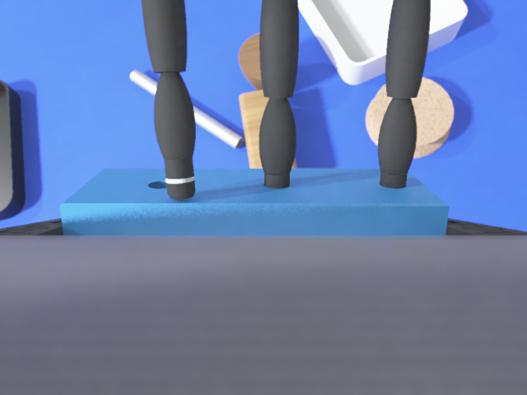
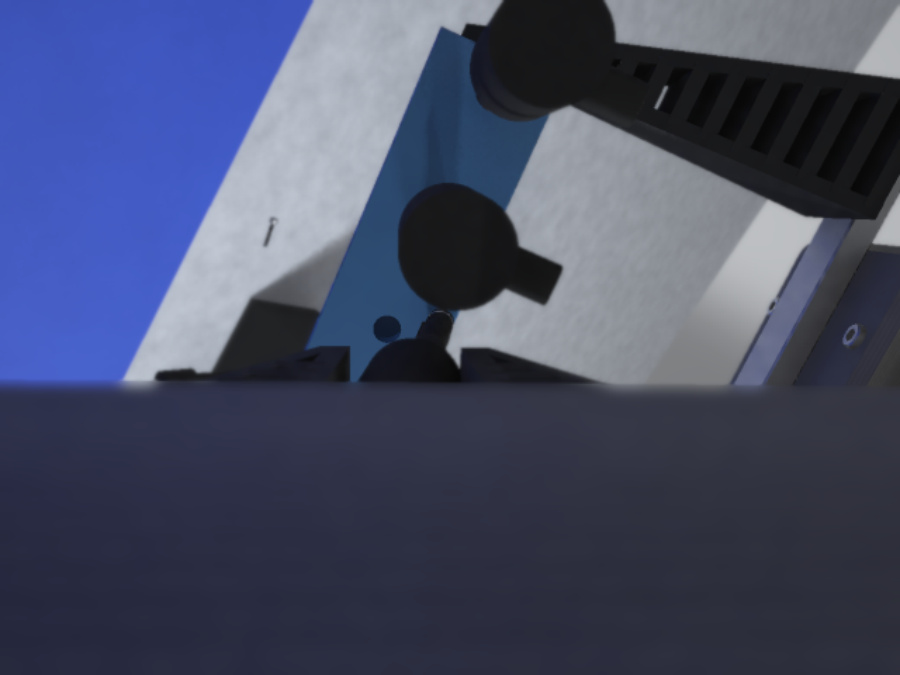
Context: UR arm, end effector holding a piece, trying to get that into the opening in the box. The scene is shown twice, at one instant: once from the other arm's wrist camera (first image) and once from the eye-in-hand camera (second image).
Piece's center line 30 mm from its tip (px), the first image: [167, 43]
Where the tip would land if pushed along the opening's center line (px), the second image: [440, 320]
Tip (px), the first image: [182, 196]
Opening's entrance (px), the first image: [161, 184]
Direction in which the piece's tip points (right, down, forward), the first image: [0.06, 0.98, 0.20]

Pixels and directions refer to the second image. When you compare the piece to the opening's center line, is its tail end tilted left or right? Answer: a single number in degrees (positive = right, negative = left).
-8
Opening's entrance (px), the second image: [387, 329]
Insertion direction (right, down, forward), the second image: [-0.04, -0.21, 0.98]
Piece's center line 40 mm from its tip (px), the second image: [418, 374]
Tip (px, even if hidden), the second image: [440, 321]
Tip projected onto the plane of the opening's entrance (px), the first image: [182, 198]
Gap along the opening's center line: 0 mm
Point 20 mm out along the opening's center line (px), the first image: [154, 94]

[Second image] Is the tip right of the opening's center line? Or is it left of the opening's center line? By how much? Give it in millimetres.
Right, 11 mm

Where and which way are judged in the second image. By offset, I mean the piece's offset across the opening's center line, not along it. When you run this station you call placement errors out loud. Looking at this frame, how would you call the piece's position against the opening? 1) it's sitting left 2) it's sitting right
2

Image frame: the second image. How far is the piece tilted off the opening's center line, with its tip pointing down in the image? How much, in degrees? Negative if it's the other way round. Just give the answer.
0
